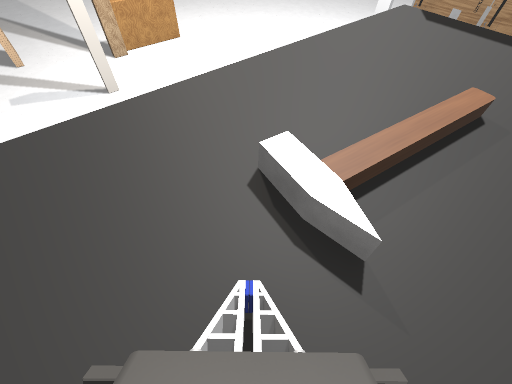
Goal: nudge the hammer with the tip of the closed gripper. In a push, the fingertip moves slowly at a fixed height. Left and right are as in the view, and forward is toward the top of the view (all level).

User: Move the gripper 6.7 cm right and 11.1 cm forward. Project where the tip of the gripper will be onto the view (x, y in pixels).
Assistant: (326, 162)

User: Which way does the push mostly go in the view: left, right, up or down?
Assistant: up

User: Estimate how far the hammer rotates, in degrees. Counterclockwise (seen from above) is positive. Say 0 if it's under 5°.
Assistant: 0

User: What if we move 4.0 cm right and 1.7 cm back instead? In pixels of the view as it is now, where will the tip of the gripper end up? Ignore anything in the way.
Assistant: (318, 320)

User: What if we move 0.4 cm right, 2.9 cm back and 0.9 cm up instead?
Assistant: (255, 339)
